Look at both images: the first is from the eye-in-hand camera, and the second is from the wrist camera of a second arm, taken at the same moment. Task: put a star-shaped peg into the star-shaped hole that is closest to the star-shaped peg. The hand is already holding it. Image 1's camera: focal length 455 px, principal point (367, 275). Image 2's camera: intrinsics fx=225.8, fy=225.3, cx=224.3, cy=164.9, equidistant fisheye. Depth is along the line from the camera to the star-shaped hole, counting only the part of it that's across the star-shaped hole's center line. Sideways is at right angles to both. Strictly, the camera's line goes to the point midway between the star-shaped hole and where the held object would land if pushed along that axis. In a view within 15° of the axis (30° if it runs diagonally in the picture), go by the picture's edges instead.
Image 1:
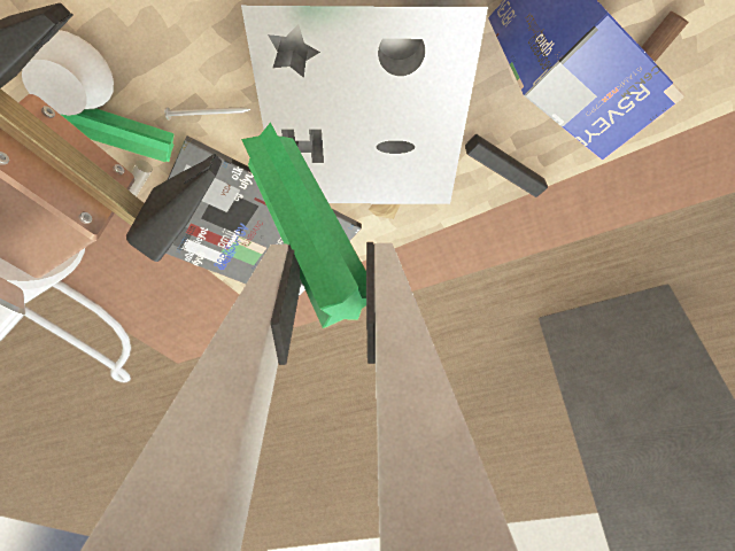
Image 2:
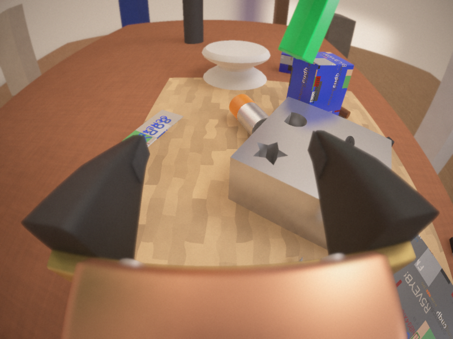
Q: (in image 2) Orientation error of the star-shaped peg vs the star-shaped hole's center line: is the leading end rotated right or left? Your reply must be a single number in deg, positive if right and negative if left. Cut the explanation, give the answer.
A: -14.0

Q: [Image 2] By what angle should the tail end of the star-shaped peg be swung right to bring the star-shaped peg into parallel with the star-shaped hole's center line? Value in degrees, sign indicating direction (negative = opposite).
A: -14.0

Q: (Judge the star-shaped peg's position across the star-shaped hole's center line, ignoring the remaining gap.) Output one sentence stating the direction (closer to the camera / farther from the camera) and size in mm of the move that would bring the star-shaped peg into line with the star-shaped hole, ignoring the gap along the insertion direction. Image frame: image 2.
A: Move it 4.0 mm farther from the camera.

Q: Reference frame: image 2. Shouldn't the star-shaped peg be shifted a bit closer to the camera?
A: No

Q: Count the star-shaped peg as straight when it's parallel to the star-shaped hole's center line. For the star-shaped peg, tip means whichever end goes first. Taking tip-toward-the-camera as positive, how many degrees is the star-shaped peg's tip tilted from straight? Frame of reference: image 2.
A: 22.1 degrees

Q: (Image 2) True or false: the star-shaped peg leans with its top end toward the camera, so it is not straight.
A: False

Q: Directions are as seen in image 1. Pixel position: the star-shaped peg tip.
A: (266, 145)

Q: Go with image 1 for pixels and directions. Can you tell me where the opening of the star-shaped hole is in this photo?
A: (292, 52)

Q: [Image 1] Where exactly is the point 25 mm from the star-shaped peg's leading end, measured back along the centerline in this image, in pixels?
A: (290, 194)

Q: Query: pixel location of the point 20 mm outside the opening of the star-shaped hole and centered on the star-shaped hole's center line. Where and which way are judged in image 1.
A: (287, 73)

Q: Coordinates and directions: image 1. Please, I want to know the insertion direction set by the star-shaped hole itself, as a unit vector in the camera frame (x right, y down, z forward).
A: [0.00, -0.76, 0.65]

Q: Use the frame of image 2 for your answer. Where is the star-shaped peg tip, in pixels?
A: (293, 55)

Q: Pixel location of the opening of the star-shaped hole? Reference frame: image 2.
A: (269, 151)

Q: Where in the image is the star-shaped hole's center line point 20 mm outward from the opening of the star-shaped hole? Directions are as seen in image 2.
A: (275, 126)

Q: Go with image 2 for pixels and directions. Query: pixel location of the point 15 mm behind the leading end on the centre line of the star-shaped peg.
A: (305, 28)

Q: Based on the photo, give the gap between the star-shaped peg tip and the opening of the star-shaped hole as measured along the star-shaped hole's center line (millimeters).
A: 65.0

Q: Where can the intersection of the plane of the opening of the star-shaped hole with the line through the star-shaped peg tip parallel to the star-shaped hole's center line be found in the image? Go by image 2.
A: (273, 157)

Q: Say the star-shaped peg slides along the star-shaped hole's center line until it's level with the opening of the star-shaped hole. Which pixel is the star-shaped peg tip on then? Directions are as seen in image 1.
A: (286, 61)

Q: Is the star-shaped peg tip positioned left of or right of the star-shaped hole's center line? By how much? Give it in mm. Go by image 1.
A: 1.4 mm left
